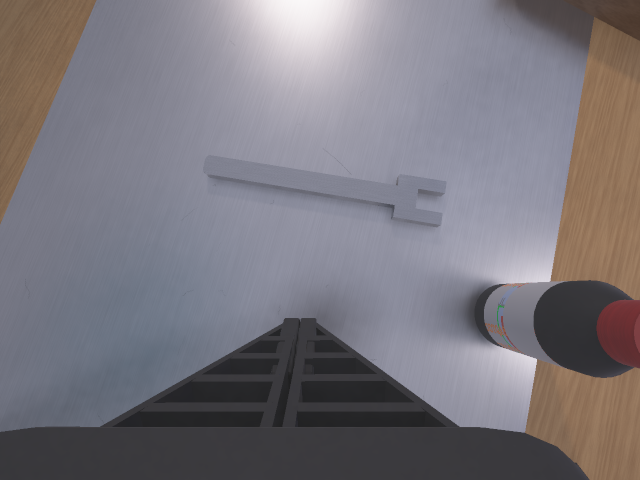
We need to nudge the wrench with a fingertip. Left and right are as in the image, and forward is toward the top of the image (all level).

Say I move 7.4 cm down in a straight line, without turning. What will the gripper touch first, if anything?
Nothing
